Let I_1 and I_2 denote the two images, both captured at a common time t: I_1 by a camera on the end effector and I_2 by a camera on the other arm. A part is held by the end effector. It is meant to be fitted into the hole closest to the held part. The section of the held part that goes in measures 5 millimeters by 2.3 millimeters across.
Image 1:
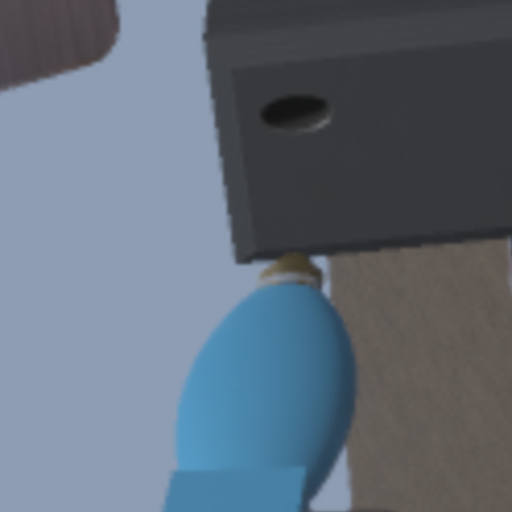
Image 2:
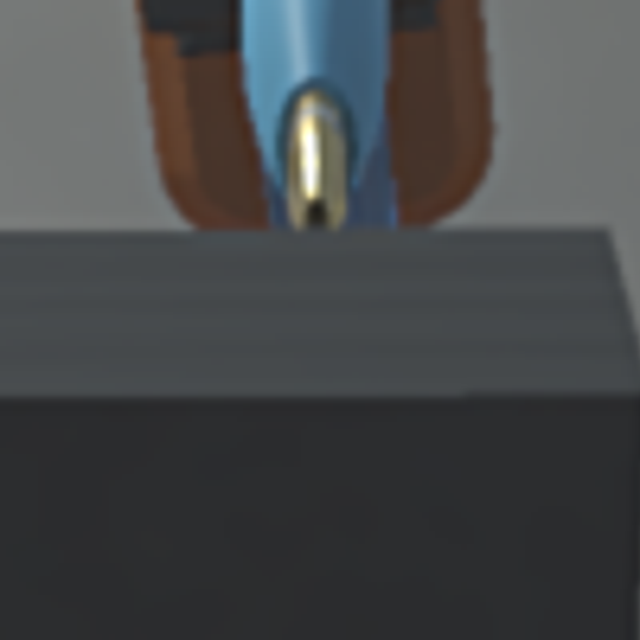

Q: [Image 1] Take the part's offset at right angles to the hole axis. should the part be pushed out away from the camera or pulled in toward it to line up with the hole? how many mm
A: pulled in toward the camera, 5.0 mm
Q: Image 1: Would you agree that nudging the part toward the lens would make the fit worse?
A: No
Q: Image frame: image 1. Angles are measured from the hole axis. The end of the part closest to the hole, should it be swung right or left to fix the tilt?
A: It should be swung left.
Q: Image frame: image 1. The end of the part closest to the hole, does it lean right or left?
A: It leans right.
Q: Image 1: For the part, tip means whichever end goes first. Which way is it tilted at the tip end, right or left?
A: right
